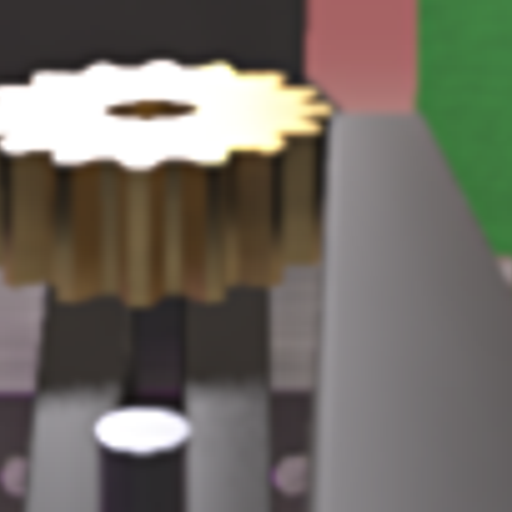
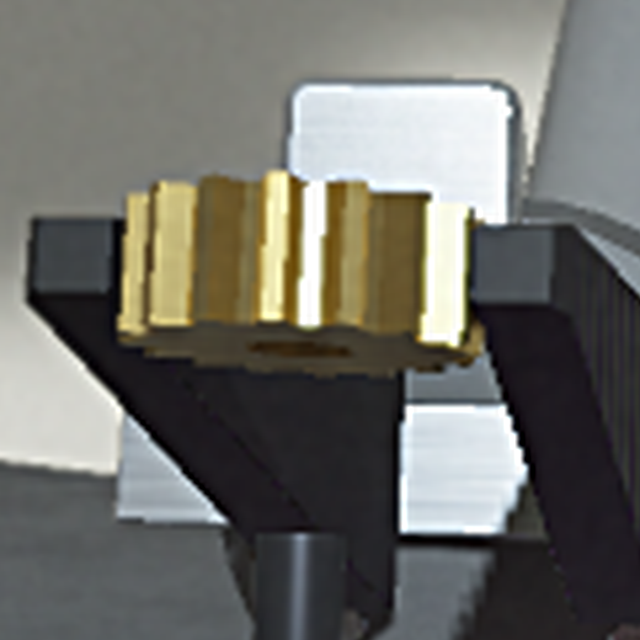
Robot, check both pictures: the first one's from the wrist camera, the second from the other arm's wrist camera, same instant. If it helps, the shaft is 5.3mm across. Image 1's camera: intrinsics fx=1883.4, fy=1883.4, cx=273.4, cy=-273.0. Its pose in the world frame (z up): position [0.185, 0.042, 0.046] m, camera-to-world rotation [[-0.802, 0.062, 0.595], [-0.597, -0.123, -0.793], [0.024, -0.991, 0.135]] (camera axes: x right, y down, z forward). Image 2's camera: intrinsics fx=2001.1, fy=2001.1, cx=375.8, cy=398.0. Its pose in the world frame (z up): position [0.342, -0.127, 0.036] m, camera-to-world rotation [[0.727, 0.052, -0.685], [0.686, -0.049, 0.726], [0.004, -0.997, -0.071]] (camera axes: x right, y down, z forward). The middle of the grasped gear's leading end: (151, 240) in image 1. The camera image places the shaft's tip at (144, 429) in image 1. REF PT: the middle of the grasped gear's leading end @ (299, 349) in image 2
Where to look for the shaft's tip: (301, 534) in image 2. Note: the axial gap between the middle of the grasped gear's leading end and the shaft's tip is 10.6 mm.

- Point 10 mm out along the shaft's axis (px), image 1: (146, 260)
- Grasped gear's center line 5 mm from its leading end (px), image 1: (151, 157)
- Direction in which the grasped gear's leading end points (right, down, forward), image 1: [0.00, 1.00, 0.07]
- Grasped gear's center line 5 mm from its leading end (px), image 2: (304, 265)
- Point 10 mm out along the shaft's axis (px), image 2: (307, 364)
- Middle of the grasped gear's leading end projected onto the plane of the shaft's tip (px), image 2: (293, 533)
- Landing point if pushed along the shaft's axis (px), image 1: (149, 416)
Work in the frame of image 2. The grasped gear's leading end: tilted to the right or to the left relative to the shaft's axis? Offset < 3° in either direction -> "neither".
neither
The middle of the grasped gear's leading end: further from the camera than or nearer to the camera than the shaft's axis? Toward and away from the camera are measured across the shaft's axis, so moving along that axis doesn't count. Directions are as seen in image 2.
Nearer
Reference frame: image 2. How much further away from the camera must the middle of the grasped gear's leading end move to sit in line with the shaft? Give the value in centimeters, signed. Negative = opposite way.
0.18
